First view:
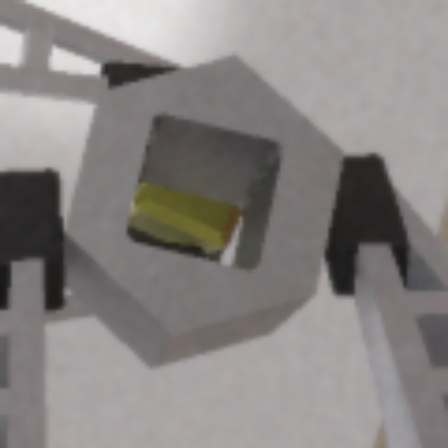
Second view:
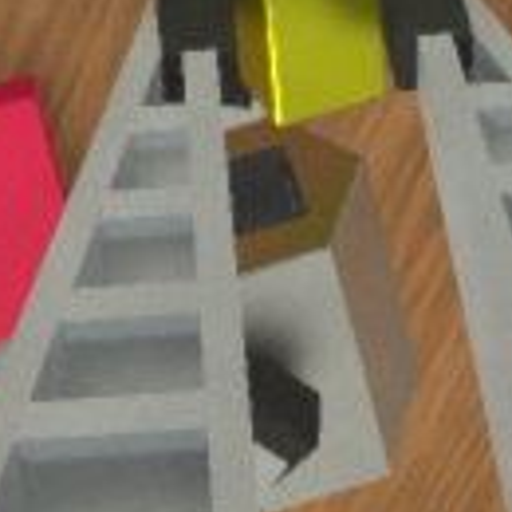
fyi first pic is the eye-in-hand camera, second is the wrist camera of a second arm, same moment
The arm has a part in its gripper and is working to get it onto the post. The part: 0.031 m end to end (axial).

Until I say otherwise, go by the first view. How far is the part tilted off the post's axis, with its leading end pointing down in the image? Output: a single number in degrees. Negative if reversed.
8

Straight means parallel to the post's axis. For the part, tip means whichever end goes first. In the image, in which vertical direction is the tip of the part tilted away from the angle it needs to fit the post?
Down

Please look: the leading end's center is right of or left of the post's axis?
Left

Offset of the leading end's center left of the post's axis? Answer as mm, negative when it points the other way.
3.8

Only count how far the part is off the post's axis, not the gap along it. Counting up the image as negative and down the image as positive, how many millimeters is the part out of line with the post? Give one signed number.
+8.4 mm

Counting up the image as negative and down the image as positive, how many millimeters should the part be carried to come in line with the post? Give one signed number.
-8.4 mm

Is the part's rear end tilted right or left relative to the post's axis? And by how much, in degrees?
Right, 1 deg

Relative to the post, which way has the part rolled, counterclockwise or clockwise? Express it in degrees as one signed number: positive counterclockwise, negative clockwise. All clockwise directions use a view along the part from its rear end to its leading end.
10
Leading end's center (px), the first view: [177, 247]
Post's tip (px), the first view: [201, 181]
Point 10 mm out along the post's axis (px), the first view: [208, 174]
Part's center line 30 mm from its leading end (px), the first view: [204, 193]
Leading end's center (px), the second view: [237, 196]
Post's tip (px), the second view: [310, 91]
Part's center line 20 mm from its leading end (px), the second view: [279, 338]
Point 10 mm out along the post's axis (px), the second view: [317, 168]
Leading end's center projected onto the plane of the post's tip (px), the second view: [228, 115]
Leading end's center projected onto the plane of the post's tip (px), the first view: [171, 250]

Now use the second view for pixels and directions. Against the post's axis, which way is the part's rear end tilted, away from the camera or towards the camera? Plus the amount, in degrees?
0 deg
